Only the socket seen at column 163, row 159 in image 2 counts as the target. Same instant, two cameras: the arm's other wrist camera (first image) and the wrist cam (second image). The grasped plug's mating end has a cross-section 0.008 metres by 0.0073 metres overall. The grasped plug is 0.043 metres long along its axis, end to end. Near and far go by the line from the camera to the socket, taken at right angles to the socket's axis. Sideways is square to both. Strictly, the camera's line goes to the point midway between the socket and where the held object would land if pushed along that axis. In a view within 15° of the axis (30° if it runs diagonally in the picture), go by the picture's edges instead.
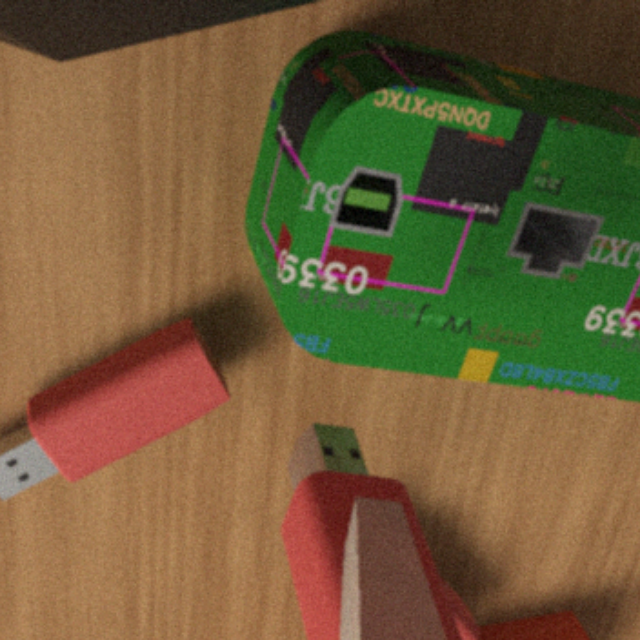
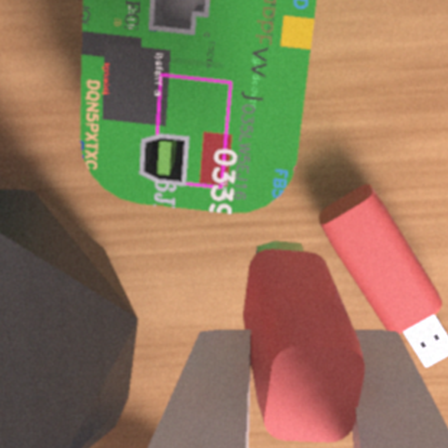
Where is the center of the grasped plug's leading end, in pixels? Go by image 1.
(324, 445)

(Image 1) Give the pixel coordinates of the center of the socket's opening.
(369, 201)

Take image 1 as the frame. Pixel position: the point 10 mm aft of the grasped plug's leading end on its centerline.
(339, 497)

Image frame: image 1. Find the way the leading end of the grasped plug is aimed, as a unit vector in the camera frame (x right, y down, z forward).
[-0.20, -0.70, 0.68]

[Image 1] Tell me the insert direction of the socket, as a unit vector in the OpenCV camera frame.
[-0.24, -0.62, 0.74]

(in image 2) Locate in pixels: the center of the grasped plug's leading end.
(276, 262)

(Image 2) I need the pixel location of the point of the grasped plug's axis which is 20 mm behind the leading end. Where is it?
(291, 314)

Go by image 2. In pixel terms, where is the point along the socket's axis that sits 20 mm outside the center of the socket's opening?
(150, 187)

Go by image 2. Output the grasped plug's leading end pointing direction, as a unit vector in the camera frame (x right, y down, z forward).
[-0.11, -0.42, 0.90]

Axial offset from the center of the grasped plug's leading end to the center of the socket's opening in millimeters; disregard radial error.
29.0 mm

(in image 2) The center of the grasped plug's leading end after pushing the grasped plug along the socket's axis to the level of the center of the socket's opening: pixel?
(275, 210)

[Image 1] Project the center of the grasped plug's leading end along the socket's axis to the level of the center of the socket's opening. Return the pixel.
(276, 337)

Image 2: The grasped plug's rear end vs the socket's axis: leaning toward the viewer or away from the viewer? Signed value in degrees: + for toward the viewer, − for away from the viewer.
0

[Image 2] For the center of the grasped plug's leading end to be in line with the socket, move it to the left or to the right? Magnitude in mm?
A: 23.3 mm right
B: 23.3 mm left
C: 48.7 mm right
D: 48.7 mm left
B

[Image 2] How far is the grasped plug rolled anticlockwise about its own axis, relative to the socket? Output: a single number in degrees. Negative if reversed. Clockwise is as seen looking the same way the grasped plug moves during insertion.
-1

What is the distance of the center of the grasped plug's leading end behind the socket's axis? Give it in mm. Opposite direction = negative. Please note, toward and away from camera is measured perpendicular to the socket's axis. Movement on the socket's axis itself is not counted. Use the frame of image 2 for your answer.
5.4

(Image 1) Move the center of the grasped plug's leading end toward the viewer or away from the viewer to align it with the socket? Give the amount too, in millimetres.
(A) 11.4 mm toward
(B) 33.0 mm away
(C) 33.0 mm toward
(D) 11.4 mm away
A

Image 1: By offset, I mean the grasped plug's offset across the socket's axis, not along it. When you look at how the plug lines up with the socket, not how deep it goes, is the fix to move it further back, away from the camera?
No

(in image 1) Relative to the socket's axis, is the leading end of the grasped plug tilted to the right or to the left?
Right

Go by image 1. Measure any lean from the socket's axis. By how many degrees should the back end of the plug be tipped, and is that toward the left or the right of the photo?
5°, toward the right.
